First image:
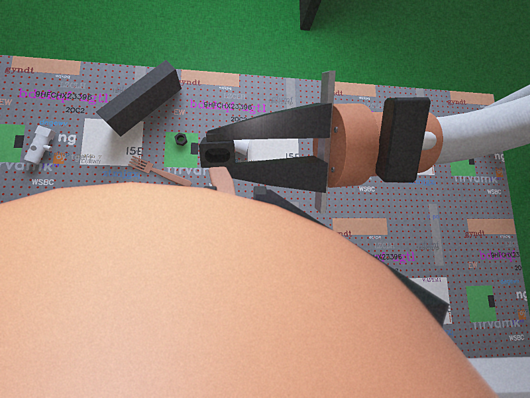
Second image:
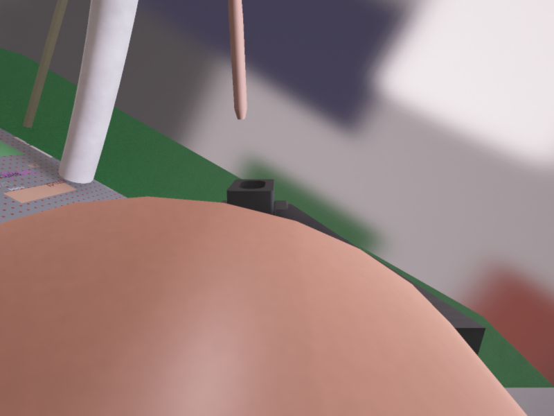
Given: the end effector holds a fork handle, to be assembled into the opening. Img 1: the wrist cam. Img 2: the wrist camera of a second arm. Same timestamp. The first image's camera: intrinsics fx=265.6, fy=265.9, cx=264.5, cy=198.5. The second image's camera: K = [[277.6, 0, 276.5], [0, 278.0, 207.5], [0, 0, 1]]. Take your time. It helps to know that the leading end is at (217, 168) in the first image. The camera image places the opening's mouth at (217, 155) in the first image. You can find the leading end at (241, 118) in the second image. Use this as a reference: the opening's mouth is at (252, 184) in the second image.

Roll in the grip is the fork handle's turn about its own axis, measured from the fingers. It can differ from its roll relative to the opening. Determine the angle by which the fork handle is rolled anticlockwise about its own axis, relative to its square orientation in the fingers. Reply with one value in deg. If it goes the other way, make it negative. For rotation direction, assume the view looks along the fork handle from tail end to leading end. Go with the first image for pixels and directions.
0
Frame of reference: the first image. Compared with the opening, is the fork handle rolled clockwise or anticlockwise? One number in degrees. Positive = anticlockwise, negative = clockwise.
-1
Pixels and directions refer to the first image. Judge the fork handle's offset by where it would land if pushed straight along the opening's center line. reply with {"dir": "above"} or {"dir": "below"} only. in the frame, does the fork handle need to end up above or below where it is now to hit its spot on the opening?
{"dir": "above"}
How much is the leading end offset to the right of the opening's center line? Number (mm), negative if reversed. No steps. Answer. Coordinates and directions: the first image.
0
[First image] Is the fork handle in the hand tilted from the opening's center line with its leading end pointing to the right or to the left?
Left
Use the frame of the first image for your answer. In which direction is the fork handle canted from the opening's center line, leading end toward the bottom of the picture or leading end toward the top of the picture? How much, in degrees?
0°
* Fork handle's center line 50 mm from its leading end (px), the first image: (225, 190)
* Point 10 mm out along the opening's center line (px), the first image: (217, 158)
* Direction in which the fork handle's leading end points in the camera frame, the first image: [-0.25, -0.34, 0.91]
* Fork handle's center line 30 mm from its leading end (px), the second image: (237, 36)
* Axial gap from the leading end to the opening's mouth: 28 mm
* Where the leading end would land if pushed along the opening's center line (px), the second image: (243, 184)
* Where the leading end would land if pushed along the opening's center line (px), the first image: (218, 160)
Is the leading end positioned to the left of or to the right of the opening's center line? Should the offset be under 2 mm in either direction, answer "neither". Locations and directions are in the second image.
Left
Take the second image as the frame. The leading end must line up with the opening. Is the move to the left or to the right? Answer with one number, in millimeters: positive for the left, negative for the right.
-4
